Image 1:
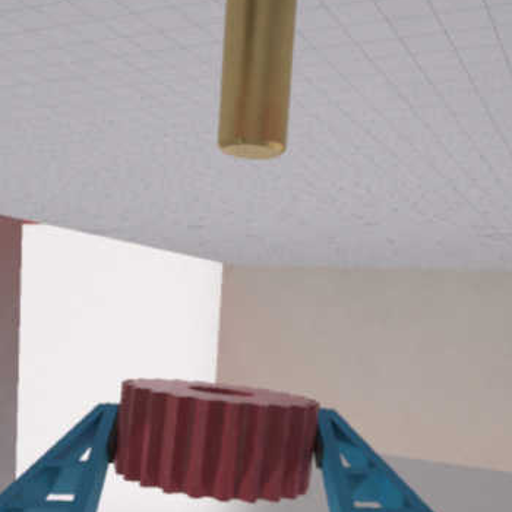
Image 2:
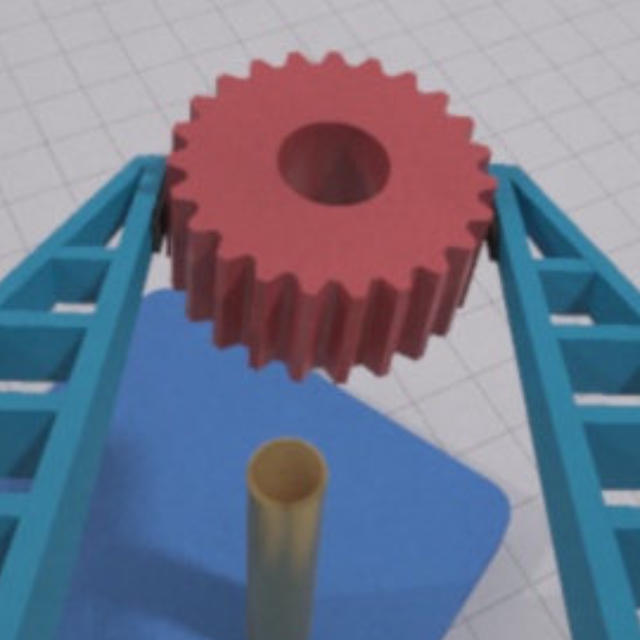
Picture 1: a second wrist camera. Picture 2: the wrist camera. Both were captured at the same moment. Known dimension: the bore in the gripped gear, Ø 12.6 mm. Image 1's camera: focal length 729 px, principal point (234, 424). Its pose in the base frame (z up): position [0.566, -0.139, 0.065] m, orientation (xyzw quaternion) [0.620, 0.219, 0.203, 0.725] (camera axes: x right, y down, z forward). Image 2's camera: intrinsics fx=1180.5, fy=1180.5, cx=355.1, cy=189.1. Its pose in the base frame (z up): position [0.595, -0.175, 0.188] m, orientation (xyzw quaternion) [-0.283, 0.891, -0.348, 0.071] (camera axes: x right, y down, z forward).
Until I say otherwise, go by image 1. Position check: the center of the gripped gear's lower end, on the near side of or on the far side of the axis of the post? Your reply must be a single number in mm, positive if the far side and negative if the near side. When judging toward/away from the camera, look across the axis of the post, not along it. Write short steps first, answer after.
Image 1: leading end at (221, 391), post at (251, 152)
Image 2: leading end at (319, 254), post at (287, 470)
Let g be the gap along the axis, d the offset away from image 1's camera, and s the offset to the right in image 1
s ≈ -2.6 mm
In image 1 it looks 41.4 mm out along the axis: 0.98 g + 0.22 d = 41.4
In image 2 it looks 25.3 mm out along the axis: 0.47 g + 0.88 d - 0.03 s = 25.3
Solving: g = 40.7 mm, d = 6.9 mm
Answer: 6.9
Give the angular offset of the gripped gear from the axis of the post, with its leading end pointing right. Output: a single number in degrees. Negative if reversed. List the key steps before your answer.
Leading end at (221, 391)
10 mm back along its center line: (215, 444)
If it were straight, that would be at (217, 444)
The difference has a component of 2.6 px left
At about 5.39 px/mm, that's 2.6 / 5.39 = 0.5 mm
Its tail end leans asin(0.5 / 10) = 3° that way, so its leading end points right
Answer: 3
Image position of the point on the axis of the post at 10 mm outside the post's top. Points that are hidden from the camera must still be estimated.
(247, 213)
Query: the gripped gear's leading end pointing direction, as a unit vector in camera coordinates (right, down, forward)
[0.11, -0.98, -0.13]
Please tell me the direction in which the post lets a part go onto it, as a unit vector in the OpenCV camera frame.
[0.07, -0.99, -0.13]
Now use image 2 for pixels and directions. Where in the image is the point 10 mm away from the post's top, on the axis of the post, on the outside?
(289, 435)
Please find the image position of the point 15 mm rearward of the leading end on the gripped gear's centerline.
(333, 170)
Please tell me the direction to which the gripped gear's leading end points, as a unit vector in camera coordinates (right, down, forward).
[-0.12, 0.66, 0.74]
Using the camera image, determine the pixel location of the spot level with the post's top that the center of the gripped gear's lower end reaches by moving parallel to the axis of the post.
(306, 428)
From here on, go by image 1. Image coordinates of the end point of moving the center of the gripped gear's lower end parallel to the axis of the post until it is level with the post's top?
(235, 160)
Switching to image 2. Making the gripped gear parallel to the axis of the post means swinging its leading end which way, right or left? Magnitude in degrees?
right, 3°
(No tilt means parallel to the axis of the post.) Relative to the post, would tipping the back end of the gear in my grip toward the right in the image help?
No
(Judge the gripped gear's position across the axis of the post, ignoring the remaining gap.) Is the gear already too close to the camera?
No
